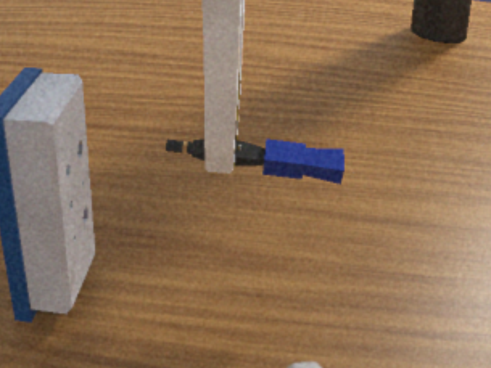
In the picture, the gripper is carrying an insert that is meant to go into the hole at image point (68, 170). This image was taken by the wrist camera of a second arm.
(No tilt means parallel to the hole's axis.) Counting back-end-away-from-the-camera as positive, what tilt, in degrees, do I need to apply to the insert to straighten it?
-2.7 degrees

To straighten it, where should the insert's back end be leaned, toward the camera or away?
It should be leaned toward the camera.

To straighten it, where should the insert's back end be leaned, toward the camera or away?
It should be leaned toward the camera.

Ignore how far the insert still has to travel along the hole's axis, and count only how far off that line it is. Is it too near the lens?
No

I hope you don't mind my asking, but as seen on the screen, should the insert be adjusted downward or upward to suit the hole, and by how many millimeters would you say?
Downward, 10.9 mm

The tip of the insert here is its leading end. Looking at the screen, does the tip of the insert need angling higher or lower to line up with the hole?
Lower
